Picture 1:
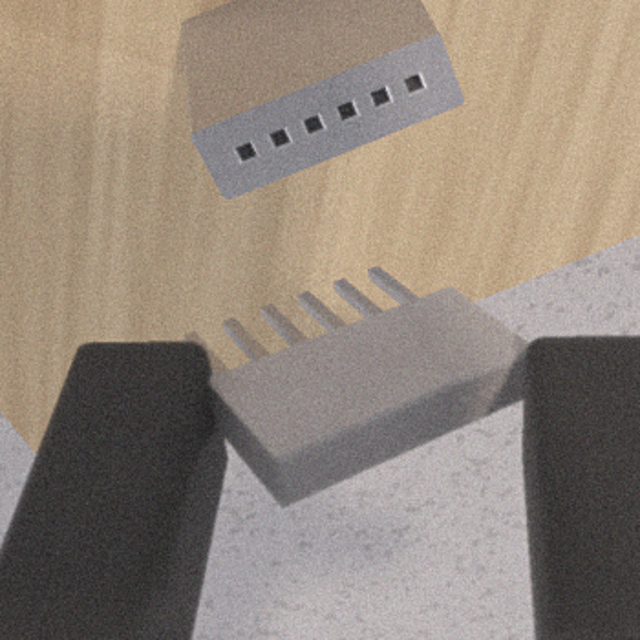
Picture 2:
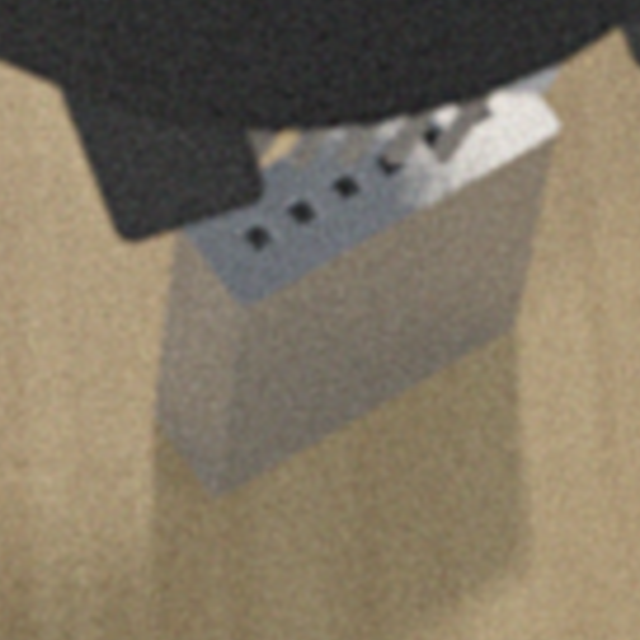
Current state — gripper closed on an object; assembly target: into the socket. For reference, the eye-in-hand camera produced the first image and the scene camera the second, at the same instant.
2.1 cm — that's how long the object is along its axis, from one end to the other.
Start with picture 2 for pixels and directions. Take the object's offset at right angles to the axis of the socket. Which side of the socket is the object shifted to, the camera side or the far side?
The camera side, 10 mm.
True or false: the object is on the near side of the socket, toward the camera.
True
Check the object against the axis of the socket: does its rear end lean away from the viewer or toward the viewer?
away
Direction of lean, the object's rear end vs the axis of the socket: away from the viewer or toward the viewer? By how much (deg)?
away, 14°
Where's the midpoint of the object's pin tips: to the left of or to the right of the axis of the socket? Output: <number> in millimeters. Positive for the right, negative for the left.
-3
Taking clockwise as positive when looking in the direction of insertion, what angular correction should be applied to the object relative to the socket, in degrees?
-17°
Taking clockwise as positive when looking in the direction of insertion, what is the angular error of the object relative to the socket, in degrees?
17°
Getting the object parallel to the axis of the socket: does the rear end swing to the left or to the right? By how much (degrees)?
left, 17°
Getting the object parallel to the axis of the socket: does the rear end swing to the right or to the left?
left
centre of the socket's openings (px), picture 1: (330, 118)
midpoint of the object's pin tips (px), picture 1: (285, 304)
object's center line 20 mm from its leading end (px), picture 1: (406, 416)
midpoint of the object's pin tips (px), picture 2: (321, 159)
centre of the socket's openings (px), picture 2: (368, 172)
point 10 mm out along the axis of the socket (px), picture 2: (380, 98)
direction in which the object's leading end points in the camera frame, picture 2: [-0.33, 0.68, 0.66]
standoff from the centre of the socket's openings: 19 mm
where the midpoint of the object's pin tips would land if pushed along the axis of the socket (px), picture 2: (299, 297)
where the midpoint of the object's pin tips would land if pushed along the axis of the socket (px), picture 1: (265, 196)
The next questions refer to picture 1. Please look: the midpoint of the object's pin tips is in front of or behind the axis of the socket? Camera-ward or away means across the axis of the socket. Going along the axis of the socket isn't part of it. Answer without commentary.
behind
